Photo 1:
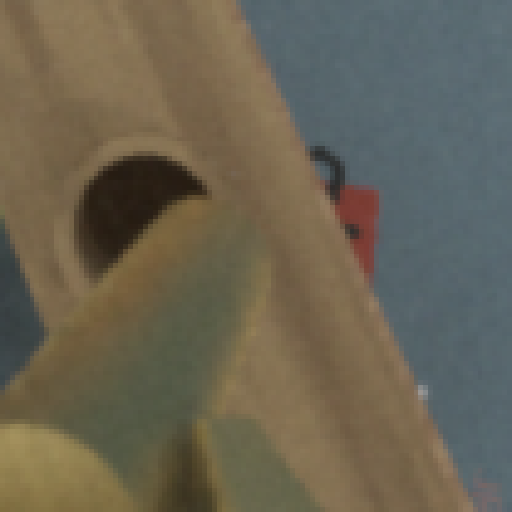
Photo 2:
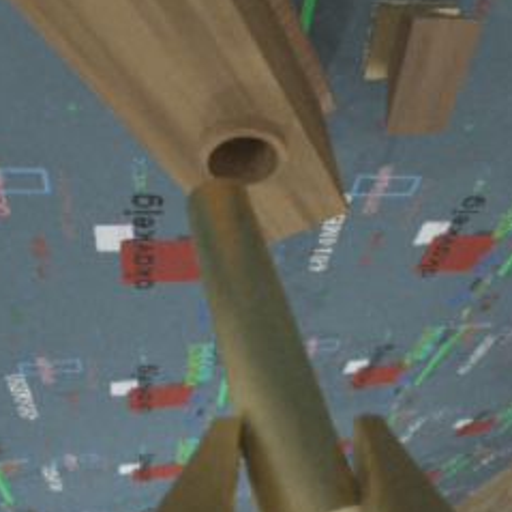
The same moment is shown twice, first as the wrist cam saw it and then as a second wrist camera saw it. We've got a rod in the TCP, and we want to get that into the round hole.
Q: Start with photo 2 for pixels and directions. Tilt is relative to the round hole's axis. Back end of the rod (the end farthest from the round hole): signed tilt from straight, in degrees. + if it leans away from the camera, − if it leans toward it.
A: -3.7°
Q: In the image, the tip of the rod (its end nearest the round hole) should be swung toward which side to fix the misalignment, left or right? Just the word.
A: right
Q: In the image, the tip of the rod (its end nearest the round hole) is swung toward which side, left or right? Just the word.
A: left
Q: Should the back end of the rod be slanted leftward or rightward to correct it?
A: It should be slanted leftward.
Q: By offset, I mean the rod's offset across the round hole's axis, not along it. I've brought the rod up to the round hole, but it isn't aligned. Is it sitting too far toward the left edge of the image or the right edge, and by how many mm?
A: The left edge, 6.6 mm
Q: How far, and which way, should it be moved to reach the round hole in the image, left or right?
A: 6.6 mm right
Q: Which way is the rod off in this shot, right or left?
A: It's off to the left.
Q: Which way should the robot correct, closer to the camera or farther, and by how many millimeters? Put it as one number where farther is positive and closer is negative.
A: +1.4 mm
